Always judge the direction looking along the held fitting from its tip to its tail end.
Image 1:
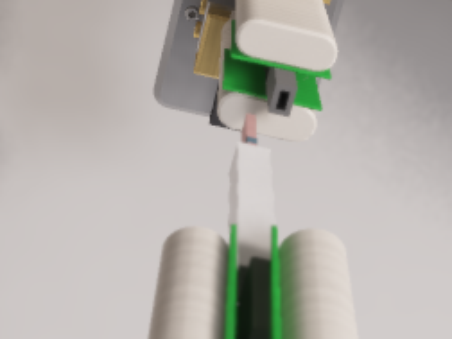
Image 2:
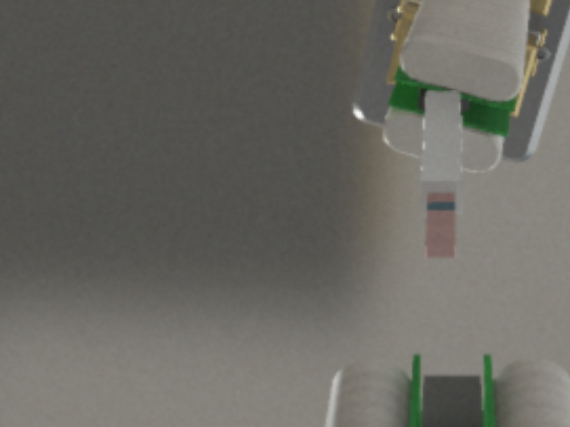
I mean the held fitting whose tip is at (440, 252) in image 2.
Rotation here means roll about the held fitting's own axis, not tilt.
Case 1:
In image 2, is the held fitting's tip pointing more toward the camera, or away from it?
toward
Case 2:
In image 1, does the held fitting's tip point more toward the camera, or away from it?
away
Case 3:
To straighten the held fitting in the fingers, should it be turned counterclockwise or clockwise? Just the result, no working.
clockwise
